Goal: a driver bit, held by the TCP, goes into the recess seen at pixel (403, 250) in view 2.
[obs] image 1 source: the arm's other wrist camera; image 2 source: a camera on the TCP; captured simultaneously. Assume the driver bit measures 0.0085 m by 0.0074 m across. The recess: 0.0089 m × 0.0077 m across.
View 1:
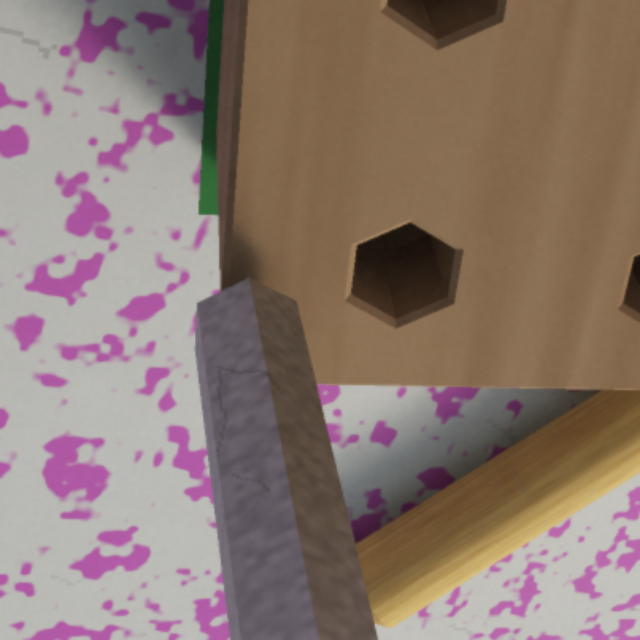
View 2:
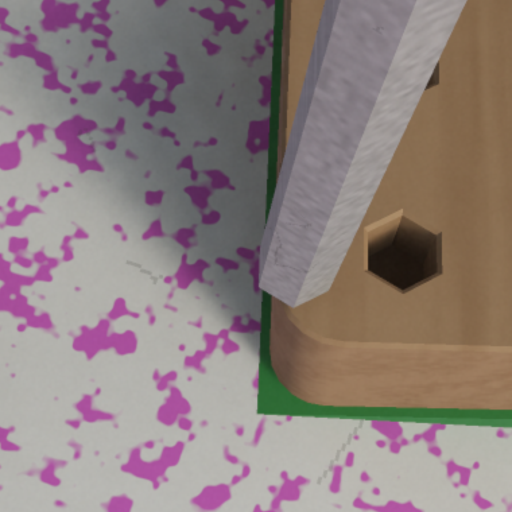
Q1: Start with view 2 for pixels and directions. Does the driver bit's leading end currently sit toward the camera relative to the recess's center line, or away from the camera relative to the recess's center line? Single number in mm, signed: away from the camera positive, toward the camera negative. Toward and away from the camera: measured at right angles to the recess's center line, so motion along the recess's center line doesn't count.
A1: -6

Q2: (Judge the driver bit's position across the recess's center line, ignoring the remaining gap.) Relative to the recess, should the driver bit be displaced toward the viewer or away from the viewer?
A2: Away from the viewer

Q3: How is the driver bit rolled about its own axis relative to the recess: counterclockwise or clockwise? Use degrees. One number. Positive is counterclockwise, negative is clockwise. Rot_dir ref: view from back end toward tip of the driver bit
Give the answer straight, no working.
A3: 0

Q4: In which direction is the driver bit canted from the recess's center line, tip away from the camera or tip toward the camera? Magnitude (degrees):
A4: toward, 1 deg
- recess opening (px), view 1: x=403, y=275
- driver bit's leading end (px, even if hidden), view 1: x=244, y=321
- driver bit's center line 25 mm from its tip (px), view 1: x=287, y=559
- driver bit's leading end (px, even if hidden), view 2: x=293, y=271
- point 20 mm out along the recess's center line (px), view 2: x=431, y=177
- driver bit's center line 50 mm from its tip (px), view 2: x=383, y=23
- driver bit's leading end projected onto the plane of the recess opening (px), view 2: x=293, y=276
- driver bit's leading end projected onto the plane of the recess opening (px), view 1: x=244, y=308

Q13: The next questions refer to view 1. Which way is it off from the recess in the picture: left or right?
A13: Left

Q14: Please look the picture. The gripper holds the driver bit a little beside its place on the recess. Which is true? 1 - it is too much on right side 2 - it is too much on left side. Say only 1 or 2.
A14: 2
